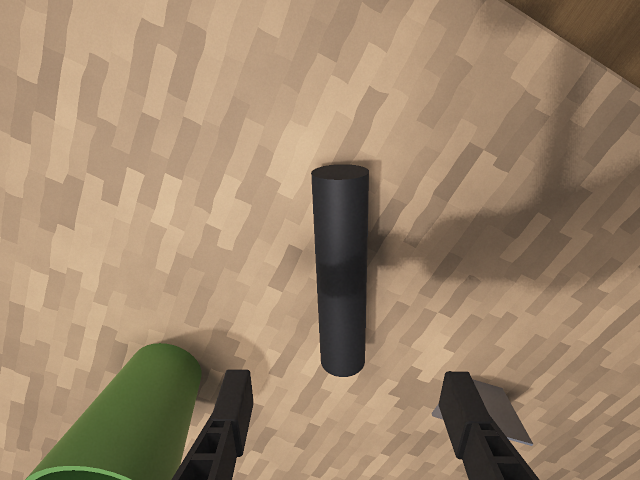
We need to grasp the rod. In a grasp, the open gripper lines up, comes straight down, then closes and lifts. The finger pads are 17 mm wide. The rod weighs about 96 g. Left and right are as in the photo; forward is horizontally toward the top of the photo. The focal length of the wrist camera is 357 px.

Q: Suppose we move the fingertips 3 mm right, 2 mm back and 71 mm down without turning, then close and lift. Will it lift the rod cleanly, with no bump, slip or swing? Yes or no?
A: No

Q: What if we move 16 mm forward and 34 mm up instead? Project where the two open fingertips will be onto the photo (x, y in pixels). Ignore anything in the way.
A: (227, 438) and (482, 440)

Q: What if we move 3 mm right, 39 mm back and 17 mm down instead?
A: (270, 416) and (425, 417)

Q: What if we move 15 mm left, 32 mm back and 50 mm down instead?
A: (247, 355) and (381, 356)

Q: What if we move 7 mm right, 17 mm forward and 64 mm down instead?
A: (284, 270) and (424, 271)
